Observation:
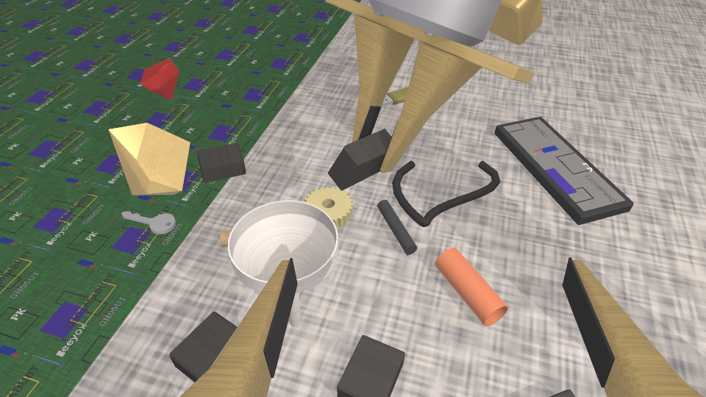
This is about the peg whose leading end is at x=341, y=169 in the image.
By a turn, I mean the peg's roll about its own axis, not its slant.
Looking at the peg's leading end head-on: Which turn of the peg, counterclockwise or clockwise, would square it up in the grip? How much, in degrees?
counterclockwise, 24°
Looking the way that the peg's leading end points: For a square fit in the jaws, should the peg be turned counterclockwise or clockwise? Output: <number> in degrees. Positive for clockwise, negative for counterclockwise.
24
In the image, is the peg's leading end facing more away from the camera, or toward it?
toward
